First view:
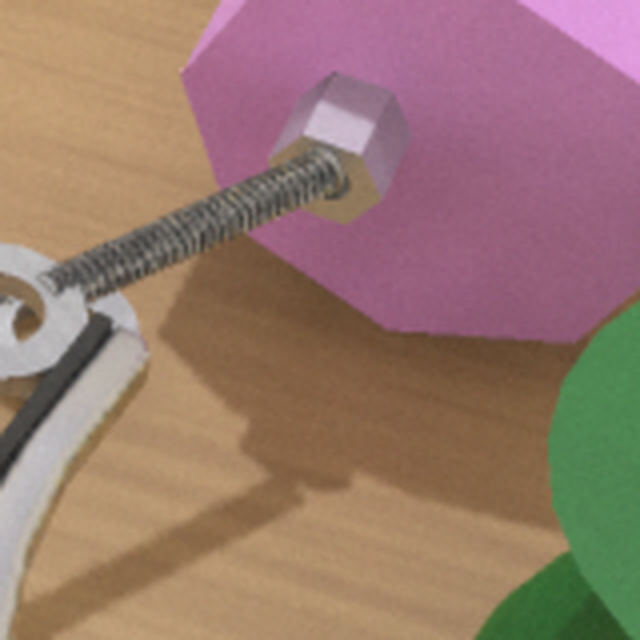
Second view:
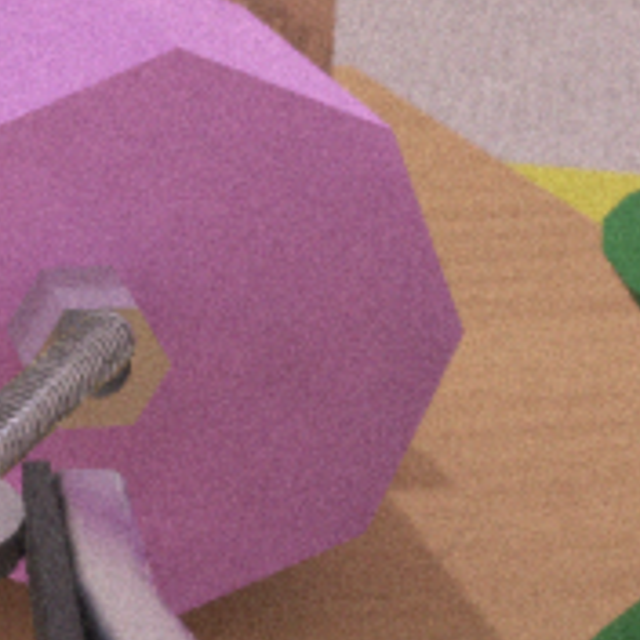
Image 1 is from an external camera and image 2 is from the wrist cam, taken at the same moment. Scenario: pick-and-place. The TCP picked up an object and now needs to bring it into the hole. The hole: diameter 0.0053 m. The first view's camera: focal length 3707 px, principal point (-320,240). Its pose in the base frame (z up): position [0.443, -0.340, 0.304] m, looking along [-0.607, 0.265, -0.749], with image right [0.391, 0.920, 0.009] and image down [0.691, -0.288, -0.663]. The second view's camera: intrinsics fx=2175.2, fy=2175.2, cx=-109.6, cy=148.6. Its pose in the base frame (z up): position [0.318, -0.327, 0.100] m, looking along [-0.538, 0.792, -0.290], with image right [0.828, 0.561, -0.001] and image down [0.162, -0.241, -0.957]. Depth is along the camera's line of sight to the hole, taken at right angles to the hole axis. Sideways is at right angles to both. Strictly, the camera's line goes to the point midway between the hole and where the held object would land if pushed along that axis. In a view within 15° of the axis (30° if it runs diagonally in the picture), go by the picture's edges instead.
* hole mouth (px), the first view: (324,180)
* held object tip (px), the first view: (328,169)
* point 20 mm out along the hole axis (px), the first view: (255,317)
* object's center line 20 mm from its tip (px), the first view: (164,242)
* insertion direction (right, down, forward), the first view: [0.43, -0.67, 0.60]
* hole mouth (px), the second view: (99,368)
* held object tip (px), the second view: (108,338)
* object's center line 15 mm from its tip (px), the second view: (37,400)
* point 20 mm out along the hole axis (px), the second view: (158,473)
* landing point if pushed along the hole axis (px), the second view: (105,332)
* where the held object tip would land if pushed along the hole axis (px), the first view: (332,160)
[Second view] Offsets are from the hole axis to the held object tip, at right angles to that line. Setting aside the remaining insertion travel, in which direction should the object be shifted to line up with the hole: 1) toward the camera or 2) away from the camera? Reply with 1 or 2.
2
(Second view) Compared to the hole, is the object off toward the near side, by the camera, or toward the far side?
Toward the near side, 2.5 mm.
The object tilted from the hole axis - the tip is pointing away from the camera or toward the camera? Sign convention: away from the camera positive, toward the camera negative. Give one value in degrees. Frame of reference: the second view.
19.1
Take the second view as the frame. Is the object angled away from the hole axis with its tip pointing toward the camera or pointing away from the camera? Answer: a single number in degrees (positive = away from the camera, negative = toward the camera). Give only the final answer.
19.1
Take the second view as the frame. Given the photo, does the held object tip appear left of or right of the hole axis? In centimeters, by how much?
right, 0.18 cm
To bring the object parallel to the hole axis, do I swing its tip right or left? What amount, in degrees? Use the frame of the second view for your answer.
left, 27.5 degrees
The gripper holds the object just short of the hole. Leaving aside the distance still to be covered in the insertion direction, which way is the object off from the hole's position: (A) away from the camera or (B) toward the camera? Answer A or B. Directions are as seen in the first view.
B
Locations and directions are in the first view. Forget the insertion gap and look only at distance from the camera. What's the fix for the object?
Move it away from the camera.
